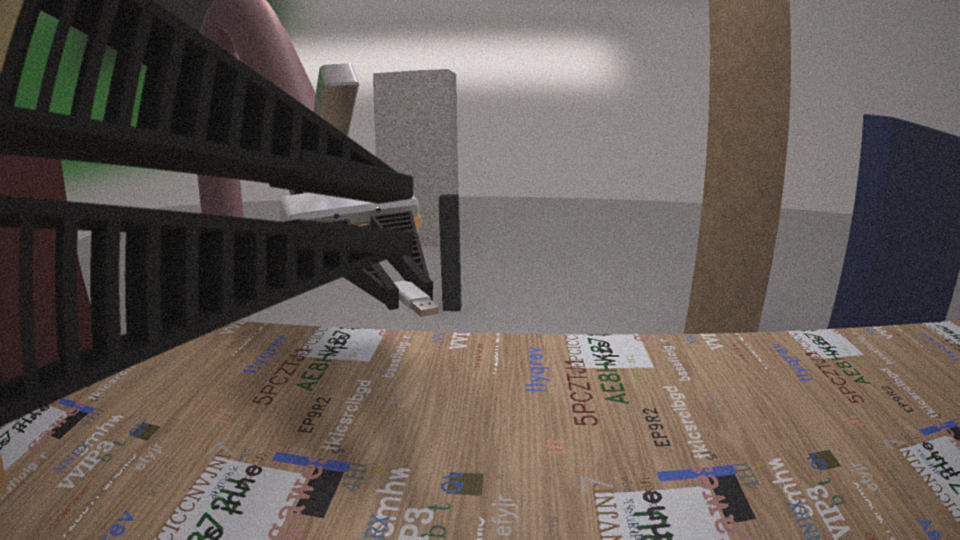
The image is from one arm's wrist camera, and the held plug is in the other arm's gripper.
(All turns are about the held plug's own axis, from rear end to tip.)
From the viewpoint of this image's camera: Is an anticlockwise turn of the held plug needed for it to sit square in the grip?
Yes
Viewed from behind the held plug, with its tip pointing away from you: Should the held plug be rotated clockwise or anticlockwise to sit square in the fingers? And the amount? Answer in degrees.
5.8° clockwise
